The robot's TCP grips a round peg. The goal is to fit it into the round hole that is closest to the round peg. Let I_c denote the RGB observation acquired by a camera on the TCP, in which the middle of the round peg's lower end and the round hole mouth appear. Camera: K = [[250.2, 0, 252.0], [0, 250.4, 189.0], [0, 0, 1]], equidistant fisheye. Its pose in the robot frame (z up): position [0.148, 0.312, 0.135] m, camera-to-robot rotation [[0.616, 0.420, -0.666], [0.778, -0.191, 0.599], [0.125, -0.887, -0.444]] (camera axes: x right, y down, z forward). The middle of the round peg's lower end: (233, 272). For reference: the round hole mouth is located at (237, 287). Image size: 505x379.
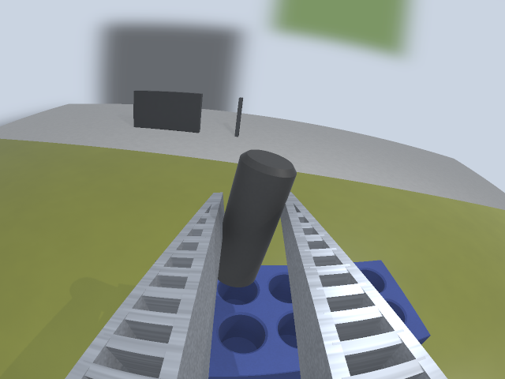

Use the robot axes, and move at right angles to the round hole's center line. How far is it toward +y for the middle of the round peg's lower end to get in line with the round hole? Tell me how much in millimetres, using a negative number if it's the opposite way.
+6.4
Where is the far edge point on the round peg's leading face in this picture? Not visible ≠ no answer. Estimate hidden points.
(234, 260)
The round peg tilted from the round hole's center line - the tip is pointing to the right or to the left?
Left
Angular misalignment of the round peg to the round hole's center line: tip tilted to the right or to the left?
Left
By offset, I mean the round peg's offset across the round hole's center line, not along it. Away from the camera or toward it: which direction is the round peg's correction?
Away from the camera.
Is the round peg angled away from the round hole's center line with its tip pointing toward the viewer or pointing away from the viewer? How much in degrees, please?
Toward, 1°
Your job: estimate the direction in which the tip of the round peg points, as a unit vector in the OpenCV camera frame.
[-0.27, 0.87, 0.42]
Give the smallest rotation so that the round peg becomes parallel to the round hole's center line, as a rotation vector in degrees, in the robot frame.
[7, -5, 0]
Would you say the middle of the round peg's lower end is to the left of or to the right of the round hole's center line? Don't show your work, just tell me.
Left
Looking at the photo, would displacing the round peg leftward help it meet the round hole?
No
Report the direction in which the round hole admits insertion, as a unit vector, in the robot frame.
[0.00, 0.00, -1.00]
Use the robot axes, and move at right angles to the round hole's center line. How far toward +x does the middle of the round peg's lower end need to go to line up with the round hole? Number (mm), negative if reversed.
-2.5
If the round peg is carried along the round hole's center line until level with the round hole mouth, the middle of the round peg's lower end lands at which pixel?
(230, 295)
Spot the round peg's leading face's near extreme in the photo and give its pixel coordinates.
(231, 286)
